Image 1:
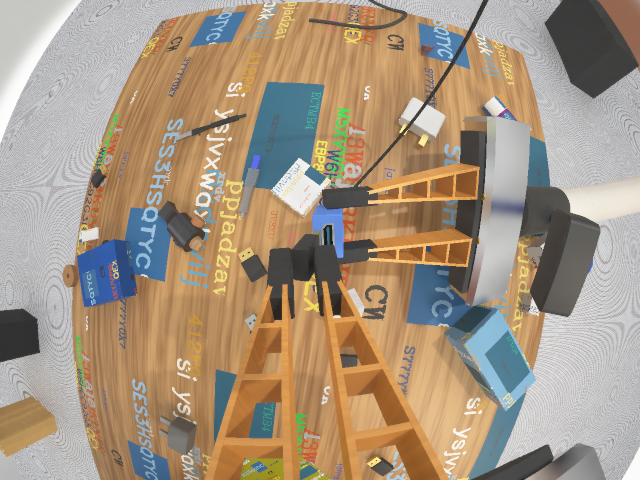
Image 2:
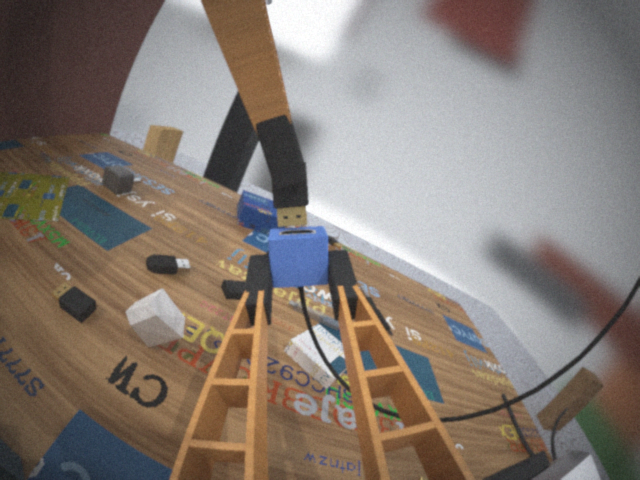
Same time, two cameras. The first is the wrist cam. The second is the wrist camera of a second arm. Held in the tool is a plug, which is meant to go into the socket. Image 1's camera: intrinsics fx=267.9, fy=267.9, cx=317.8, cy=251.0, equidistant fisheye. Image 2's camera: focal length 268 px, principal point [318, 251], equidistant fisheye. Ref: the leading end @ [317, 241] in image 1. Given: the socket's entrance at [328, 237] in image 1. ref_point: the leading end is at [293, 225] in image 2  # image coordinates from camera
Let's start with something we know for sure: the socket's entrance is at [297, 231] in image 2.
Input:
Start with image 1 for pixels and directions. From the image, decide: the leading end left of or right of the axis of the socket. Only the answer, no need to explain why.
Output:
Left

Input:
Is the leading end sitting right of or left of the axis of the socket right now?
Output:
Left

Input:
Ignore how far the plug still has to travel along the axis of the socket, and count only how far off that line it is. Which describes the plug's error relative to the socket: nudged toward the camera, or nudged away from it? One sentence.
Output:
It's nudged away from the camera.

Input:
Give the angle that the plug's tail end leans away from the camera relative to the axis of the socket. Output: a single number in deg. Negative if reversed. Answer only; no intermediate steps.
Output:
4.2

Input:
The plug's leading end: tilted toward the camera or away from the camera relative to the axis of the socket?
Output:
Toward

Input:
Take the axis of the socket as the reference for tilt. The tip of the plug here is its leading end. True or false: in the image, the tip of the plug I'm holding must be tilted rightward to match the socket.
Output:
False

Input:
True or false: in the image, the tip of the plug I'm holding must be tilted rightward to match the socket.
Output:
False
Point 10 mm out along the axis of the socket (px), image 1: [327, 243]
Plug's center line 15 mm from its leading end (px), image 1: [309, 252]
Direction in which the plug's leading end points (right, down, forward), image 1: [0.27, -0.42, 0.87]
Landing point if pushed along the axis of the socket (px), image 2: [293, 228]
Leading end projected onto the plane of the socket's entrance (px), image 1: [317, 240]

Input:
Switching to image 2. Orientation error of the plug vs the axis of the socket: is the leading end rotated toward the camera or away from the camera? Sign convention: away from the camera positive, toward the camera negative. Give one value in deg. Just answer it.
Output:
-10.9

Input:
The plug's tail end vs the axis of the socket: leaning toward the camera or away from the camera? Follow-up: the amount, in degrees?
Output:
10.9° away

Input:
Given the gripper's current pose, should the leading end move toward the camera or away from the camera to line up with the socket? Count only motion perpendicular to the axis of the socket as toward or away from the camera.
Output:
Toward

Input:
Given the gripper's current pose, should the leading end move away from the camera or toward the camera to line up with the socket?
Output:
Toward
